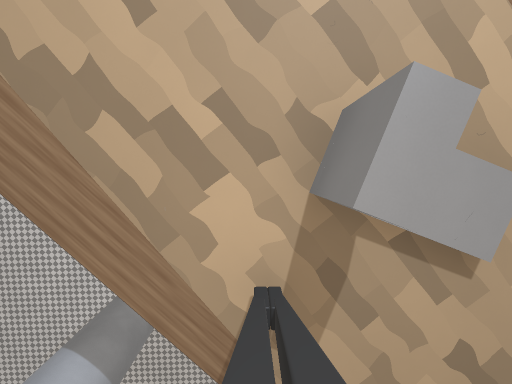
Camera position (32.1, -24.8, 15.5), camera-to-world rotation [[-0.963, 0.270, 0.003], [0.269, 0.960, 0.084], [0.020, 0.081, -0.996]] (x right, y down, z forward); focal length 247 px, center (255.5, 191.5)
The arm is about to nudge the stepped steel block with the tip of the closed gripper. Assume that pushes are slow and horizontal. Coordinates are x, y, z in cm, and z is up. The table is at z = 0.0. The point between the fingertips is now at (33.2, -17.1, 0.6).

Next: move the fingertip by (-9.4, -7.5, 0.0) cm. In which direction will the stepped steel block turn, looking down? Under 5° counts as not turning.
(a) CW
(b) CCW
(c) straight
a
